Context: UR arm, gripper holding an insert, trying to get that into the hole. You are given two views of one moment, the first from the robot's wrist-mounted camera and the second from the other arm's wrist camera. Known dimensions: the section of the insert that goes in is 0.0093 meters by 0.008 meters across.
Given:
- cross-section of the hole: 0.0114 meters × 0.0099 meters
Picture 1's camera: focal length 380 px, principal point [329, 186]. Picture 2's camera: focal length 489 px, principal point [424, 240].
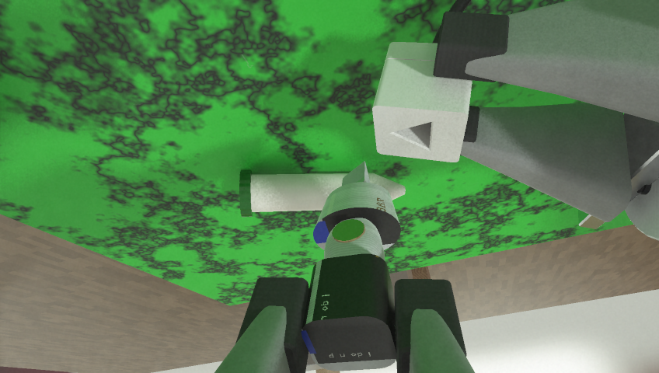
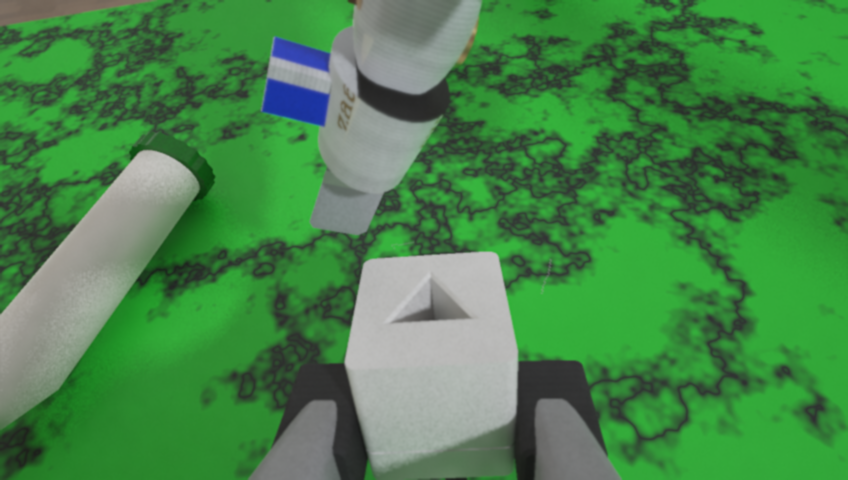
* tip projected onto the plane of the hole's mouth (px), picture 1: [363, 160]
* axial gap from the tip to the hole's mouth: 4.6 mm
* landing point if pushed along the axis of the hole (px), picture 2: [340, 244]
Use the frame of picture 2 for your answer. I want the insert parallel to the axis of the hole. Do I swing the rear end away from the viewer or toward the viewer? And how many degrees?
away, 18 degrees
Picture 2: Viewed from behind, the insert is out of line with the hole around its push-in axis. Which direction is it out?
Counterclockwise
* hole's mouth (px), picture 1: [417, 135]
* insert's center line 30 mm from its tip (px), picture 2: [395, 61]
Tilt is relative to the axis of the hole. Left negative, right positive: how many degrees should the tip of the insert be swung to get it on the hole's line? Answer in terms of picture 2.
24°
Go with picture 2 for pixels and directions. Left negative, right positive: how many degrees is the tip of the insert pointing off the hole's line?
-24°
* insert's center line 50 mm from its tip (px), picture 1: [352, 302]
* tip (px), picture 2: [335, 221]
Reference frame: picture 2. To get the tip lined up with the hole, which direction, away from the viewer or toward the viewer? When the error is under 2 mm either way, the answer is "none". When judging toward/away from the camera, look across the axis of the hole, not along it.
toward
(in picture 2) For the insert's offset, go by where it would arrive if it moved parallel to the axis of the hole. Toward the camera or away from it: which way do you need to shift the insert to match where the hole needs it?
Toward
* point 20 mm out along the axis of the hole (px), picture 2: [417, 173]
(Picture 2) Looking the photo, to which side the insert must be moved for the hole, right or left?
Right
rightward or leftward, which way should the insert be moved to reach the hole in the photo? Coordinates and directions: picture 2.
rightward
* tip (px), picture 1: [359, 172]
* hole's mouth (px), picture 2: [430, 302]
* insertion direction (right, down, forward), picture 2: [0.08, 0.84, 0.54]
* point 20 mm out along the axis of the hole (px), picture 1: [405, 200]
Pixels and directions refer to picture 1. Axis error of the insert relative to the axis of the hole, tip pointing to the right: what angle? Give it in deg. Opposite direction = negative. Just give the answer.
-8
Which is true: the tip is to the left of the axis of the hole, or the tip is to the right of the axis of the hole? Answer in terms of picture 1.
left
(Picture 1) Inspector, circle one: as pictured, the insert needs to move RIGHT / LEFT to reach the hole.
Right
